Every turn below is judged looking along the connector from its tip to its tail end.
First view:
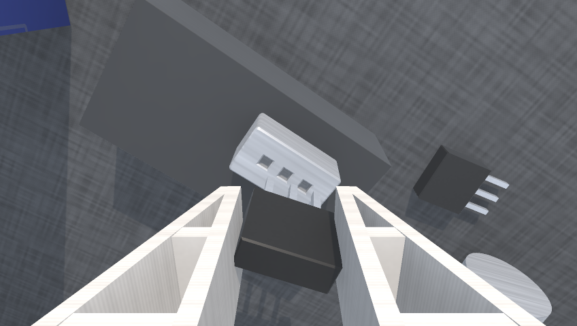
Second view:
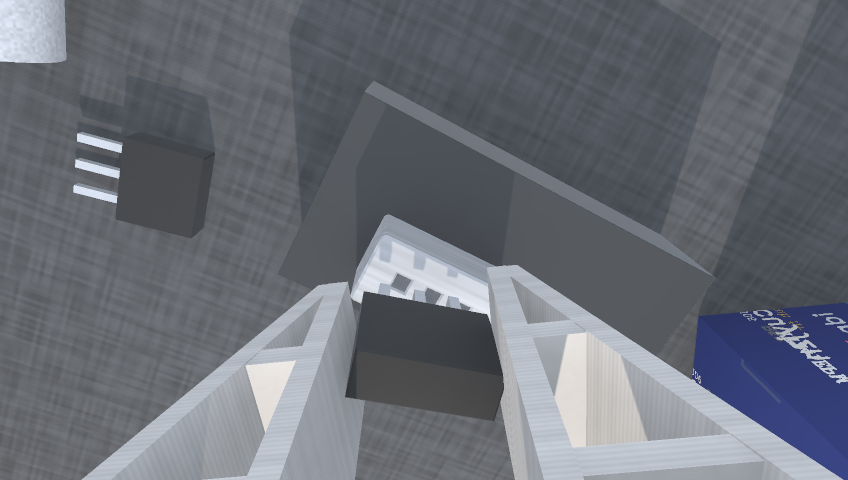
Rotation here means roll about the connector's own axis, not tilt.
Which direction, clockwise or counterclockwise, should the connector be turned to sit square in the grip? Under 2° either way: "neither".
Clockwise

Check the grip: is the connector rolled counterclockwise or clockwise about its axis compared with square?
Counterclockwise
